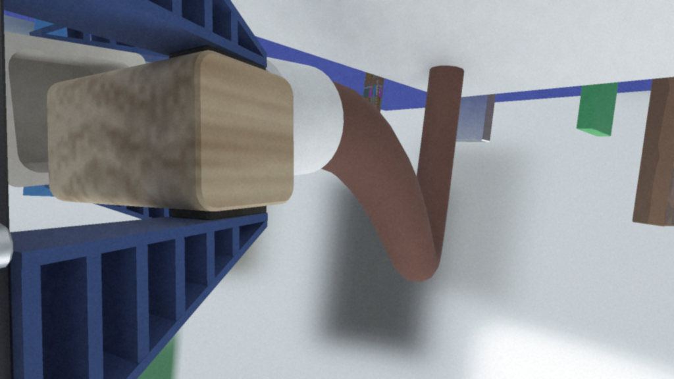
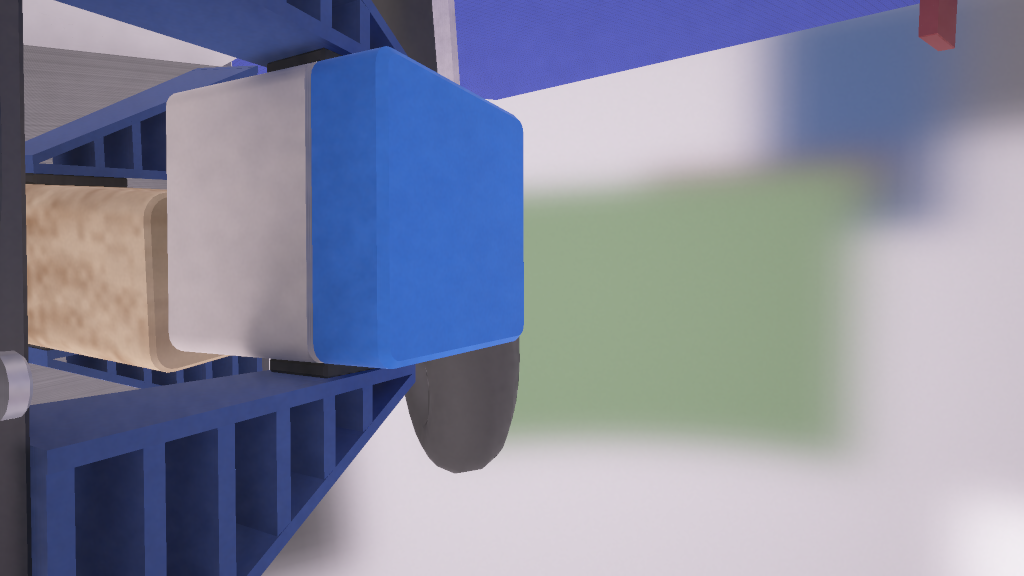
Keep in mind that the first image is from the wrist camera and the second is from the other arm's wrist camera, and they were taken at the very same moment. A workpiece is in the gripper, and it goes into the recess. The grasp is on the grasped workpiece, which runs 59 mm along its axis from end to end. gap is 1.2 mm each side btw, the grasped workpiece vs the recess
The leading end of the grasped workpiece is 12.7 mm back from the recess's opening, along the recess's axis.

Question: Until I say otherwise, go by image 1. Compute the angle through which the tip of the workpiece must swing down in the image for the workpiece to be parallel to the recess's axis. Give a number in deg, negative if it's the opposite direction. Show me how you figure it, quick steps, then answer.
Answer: Tip at (108, 145)
50 mm back along its center line: (226, 138)
If it were straight, that would be at (210, 158)
The difference has a component of 20.9 px up in the image
At about 4.06 px/mm, that's 20.9 / 4.06 = 5.1 mm
Its back end leans asin(5.1 / 50) = 6° that way, so its tip points down in the image
=> -6
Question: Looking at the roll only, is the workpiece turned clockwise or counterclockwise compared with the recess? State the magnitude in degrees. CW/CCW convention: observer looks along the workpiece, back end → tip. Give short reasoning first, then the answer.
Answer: Across its tip, its midline runs from (107, 93) to (109, 196)
Matched to the recess, that would run from (102, 92) to (114, 196)
So it's rolled about 6° clockwise
=> Clockwise, 6°
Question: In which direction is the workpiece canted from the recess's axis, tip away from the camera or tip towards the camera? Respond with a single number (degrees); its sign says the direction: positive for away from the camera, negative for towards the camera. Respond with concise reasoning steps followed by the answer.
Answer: If it were straight, the workpiece would be seen about 25° from end-on
It's seen about 31° from end-on
Its back end leans 31 - 25 = 6° away from the camera, so its tip points towards the camera
=> -6
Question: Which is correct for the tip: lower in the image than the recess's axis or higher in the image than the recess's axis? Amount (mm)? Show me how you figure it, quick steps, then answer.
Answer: Tip at (108, 145), recess at (83, 114)
Gap along the axis ≈ 12.7 mm
Pushed straight in, it lands at (89, 142)
Its miss has a component of 28.2 px down in the image
Scale that way ≈ 3.06 px/mm
Offset = 28.2 / 3.06 = 9.2 mm
=> Lower, 9.2 mm
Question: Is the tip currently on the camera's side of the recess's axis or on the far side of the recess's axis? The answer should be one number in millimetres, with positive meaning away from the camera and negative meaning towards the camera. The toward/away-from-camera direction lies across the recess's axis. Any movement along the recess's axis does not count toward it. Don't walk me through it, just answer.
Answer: 2.1
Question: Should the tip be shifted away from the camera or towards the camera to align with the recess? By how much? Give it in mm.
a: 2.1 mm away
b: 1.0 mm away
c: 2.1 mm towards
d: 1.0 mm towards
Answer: c
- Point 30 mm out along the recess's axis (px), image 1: (131, 116)
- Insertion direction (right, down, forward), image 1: [-0.82, -0.12, 0.55]
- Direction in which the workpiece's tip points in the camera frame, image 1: [-0.88, -0.02, 0.48]
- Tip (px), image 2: (226, 277)
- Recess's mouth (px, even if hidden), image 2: (275, 230)
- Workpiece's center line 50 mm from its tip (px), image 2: (65, 257)
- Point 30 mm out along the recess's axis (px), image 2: (178, 235)
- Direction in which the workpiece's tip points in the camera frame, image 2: [0.93, 0.10, -0.35]
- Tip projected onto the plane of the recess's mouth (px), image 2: (270, 277)
